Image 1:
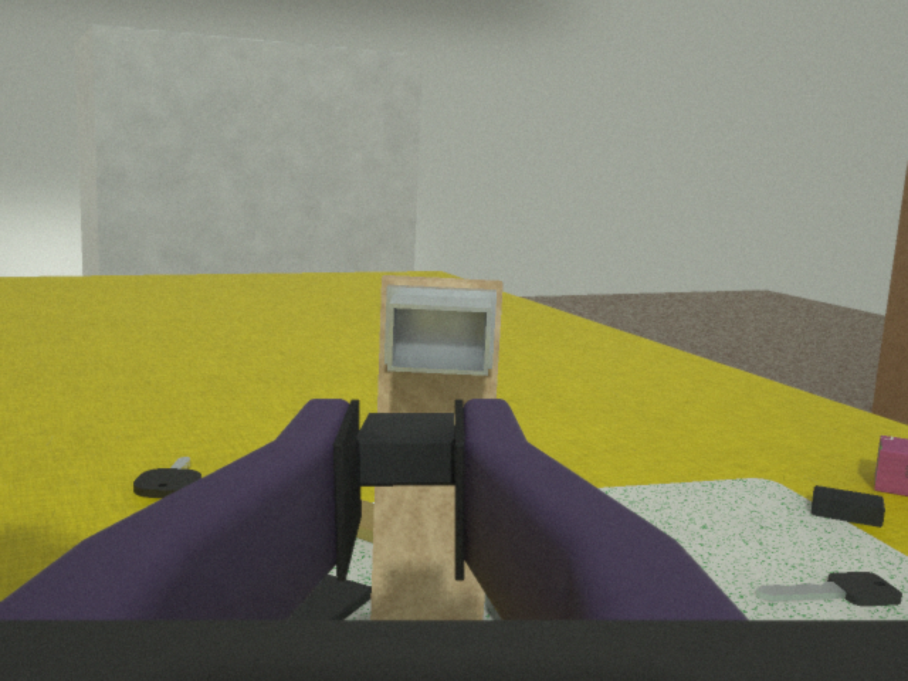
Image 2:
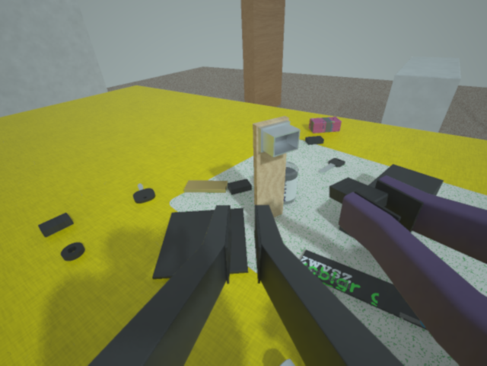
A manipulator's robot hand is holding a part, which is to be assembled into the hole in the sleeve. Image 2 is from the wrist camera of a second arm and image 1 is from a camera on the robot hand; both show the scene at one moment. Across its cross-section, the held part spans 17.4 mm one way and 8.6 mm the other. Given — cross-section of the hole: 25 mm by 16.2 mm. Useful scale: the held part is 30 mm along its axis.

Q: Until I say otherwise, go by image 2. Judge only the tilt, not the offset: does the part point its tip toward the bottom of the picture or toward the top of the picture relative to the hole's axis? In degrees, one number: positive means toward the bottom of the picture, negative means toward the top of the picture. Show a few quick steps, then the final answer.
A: Tip at x=337, y=186
10 mm back along its center line: x=349, y=192
If it were straight, that would be at x=349, y=193
The difference has a component of 1.6 px toward the top of the picture
At about 1.58 px/mm, that's 1.6 / 1.58 = 1.0 mm
Its tail end leans asin(1.0 / 10) = 6° that way, so its tip points toward the bottom of the picture
So: 6

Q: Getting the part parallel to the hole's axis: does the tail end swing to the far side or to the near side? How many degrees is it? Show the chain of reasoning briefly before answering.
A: If it were straight, the part would be seen about 60° from end-on
It's seen about 56° from end-on
Its tail end leans 60 - 56 = 4° to the near side, so its tip points to the far side
So: far side, 4 degrees

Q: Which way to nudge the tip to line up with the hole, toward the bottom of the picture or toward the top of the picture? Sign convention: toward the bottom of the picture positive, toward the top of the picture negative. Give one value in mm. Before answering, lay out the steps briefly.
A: Tip at x=337, y=186, hole at x=286, y=143
Gap along the axis ≈ 62.0 mm
Pushed straight in, it lands at x=282, y=152
Its miss has a component of 9.9 px toward the bottom of the picture
Scale that way ≈ 1.19 px/mm
Offset = 9.9 / 1.19 = 8.3 mm
So: -8.3

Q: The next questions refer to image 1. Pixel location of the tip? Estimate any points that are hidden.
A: x=411, y=432

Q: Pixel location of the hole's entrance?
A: x=439, y=339

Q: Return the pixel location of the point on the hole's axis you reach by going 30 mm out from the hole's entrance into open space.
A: x=437, y=365

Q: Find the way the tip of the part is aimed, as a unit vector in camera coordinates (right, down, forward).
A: [-0.01, -0.08, 1.00]

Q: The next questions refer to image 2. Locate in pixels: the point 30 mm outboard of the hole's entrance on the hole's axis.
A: x=311, y=157

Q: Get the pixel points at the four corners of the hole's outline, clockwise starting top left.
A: x=275, y=137, x=299, y=131, x=297, y=148, x=274, y=155

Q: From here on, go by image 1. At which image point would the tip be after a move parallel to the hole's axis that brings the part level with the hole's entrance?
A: x=421, y=364
